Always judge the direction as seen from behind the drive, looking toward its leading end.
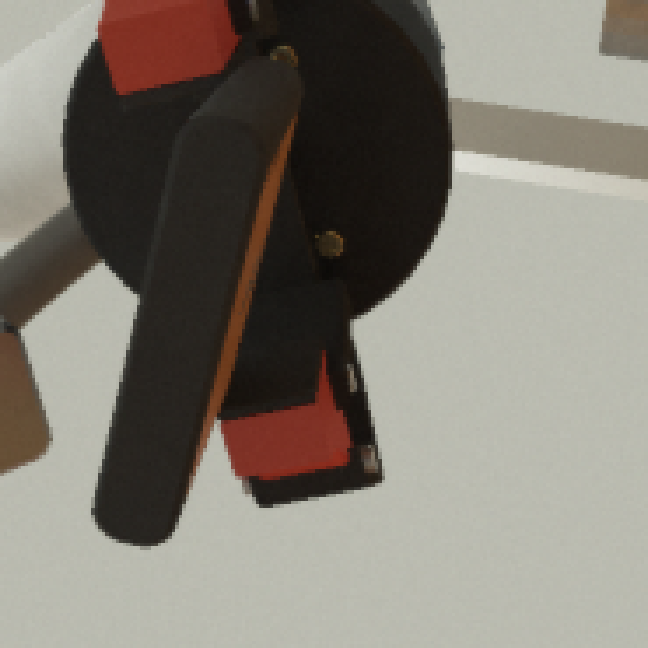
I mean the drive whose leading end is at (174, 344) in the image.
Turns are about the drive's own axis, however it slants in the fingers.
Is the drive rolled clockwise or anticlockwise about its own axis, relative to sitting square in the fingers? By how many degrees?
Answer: Anticlockwise, 28 degrees
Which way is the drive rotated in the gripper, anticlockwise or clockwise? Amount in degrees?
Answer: Anticlockwise, 28 degrees
